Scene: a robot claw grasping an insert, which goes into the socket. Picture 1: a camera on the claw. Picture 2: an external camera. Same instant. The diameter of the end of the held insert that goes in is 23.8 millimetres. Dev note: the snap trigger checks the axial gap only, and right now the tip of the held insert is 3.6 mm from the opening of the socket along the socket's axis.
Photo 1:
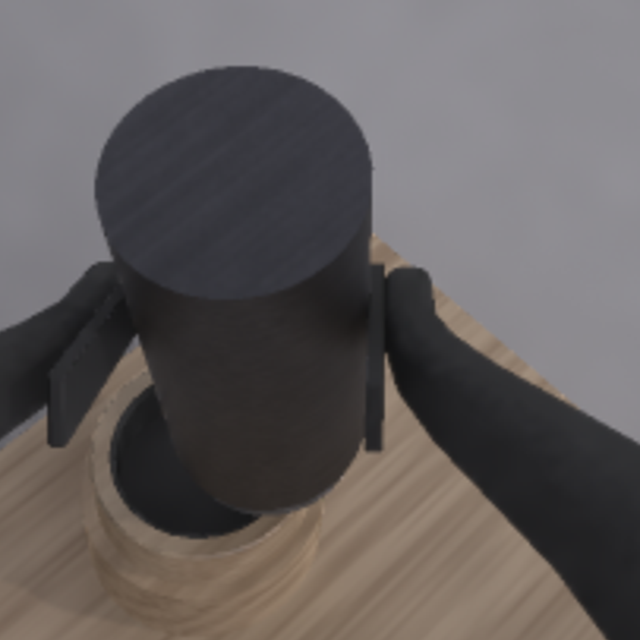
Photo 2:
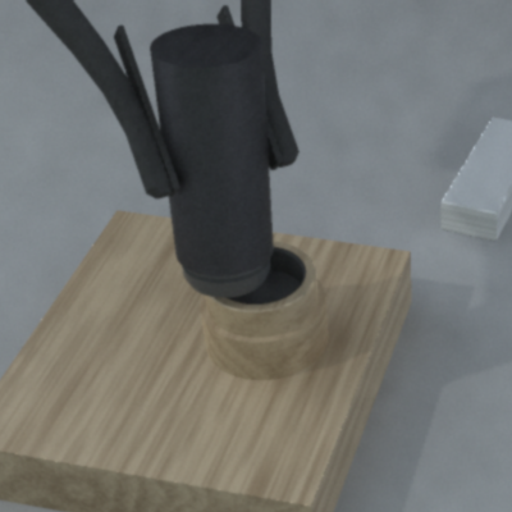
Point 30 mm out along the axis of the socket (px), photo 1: (200,338)
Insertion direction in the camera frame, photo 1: [-0.09, 0.65, 0.76]
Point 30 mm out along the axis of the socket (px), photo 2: (249,186)
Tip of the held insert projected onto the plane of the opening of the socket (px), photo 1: (271,450)
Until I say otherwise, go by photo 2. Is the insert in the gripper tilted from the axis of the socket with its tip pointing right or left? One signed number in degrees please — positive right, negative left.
-2
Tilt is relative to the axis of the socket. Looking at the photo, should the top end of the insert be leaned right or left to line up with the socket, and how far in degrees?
Left, 2°
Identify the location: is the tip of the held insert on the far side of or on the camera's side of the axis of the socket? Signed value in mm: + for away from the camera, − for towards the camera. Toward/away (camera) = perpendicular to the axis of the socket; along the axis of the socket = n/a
-4
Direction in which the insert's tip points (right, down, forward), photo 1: [-0.02, 0.58, 0.82]
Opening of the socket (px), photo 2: (259,274)
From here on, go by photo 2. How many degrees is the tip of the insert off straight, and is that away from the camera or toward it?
6°, toward the camera
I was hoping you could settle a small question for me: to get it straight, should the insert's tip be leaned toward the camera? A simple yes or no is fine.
No
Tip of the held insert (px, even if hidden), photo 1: (272,438)
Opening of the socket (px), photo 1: (203,449)
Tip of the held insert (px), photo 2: (227,276)
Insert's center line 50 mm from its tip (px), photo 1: (247,262)
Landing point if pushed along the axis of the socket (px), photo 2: (228,286)
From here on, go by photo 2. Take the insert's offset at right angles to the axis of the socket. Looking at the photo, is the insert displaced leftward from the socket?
Yes
